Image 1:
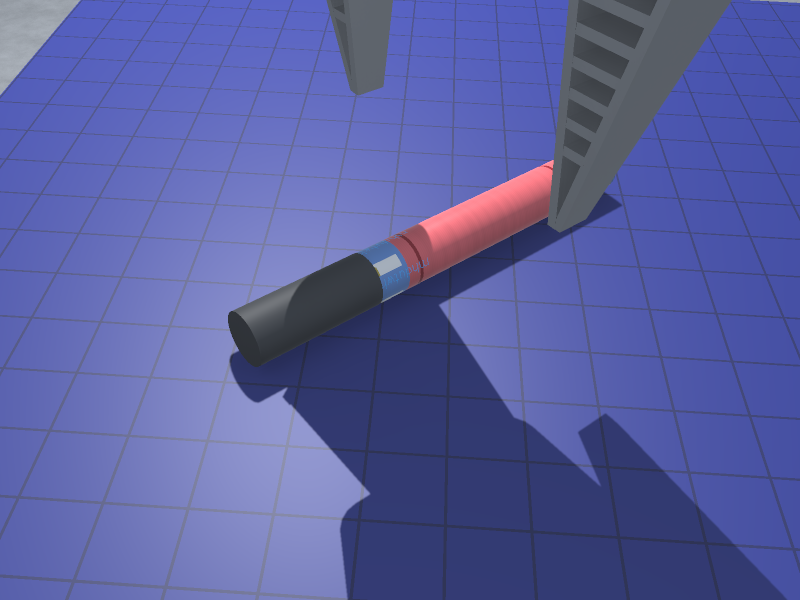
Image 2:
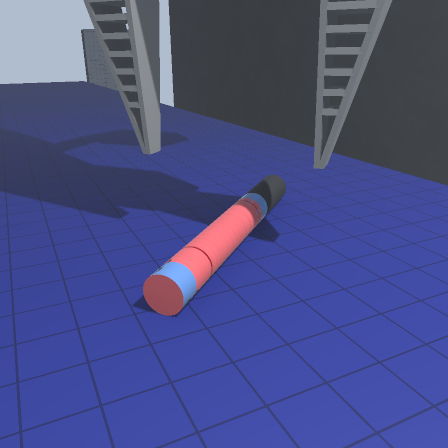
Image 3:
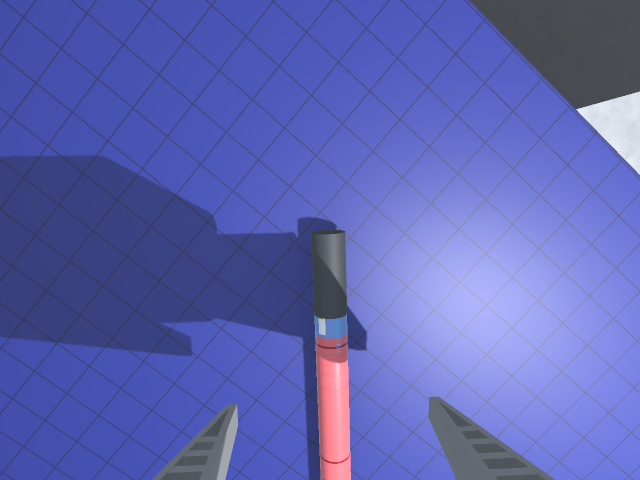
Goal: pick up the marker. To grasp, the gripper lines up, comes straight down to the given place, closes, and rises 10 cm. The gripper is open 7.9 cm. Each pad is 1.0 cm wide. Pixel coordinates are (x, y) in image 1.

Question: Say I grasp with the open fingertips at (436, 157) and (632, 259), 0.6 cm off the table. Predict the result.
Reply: It's held firmly, and lifts cleanly.
